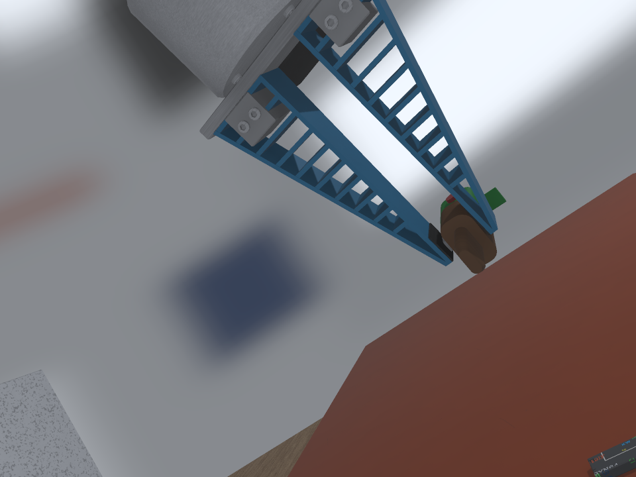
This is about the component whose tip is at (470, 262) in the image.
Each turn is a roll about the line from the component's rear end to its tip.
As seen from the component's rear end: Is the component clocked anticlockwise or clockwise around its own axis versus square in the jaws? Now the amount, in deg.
4.0 degrees anticlockwise
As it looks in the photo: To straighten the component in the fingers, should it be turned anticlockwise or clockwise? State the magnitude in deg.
4.0 degrees anticlockwise
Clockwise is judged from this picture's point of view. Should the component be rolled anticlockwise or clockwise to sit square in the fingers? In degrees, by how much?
4.0 degrees anticlockwise
